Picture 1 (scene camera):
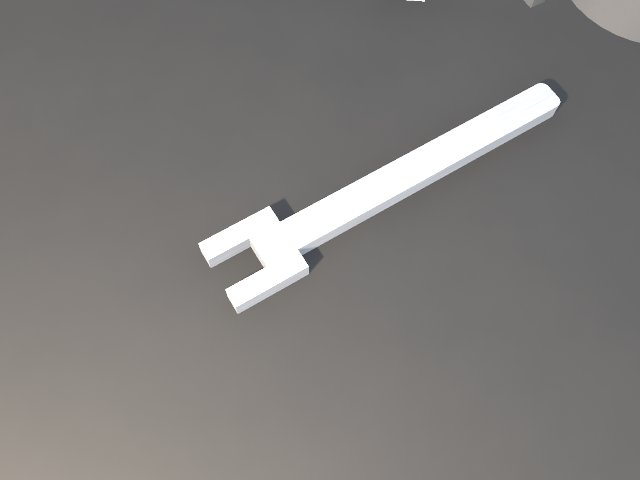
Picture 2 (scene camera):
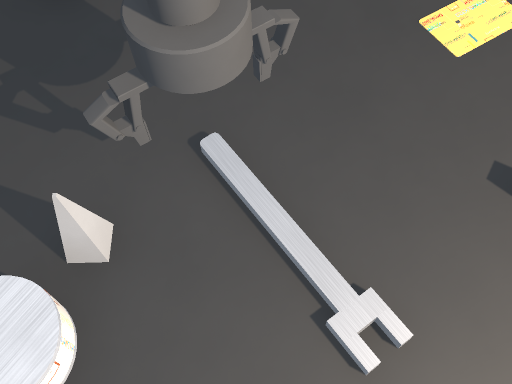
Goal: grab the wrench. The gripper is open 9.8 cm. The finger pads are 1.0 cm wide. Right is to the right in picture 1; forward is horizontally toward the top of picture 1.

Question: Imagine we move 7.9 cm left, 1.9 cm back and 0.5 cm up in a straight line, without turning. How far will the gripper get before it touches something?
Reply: All the way
